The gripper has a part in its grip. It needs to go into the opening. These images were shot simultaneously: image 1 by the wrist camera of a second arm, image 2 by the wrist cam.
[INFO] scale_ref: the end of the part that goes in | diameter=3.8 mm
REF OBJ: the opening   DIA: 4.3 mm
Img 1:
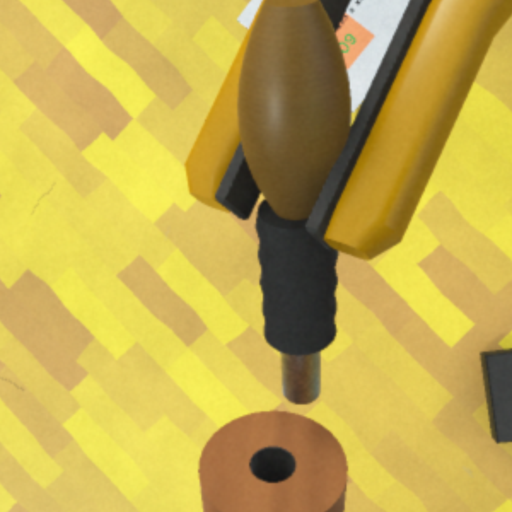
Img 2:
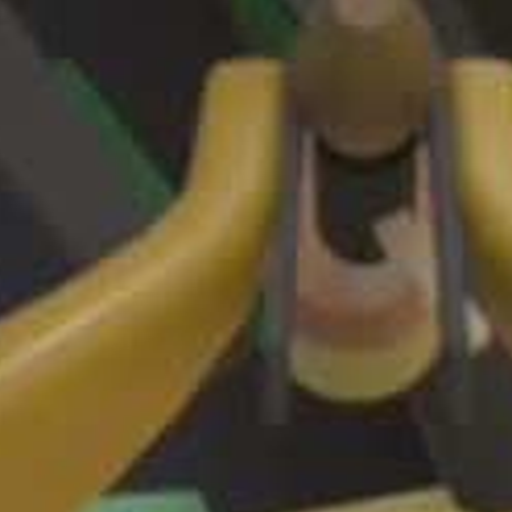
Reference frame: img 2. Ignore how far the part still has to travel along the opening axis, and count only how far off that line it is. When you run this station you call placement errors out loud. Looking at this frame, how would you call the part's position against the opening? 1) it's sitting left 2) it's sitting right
2

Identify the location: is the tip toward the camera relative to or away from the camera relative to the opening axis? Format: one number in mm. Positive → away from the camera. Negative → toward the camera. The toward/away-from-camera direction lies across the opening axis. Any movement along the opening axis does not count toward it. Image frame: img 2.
-6

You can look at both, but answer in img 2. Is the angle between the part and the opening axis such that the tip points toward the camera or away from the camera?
Toward
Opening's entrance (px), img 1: (272, 464)
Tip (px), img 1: (301, 391)
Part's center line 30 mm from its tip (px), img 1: (293, 89)
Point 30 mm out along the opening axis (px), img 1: (268, 174)
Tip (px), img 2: (365, 268)
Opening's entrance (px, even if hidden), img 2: (355, 212)
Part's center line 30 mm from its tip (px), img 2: (365, 52)
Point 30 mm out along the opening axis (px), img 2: (355, 28)
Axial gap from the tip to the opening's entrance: 5 mm
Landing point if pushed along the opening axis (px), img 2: (365, 291)
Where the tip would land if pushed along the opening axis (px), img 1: (300, 425)

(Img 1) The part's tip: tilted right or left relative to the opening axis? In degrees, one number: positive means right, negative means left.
2

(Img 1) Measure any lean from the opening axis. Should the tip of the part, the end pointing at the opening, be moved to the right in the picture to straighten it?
No
